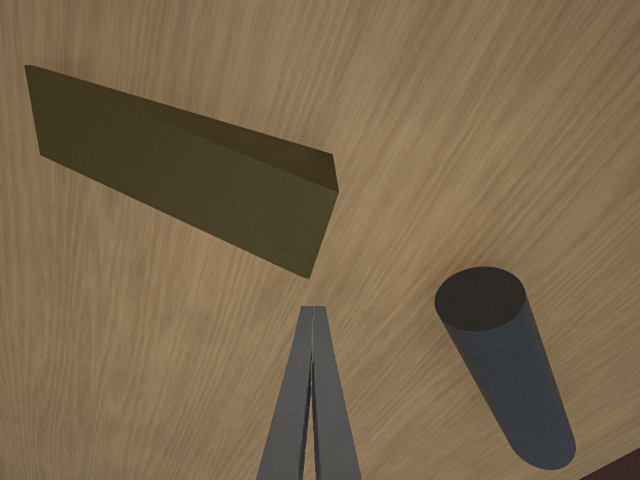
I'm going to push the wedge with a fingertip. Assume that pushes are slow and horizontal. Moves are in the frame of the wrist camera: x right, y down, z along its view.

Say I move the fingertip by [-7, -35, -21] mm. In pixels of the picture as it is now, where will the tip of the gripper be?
[287, 230]

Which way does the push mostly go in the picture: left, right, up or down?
up

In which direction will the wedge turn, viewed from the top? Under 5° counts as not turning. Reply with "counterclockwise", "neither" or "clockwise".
counterclockwise

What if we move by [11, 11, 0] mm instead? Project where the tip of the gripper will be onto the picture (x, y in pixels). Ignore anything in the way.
[344, 359]

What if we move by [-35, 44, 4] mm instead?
[221, 441]

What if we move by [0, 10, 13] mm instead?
[313, 343]
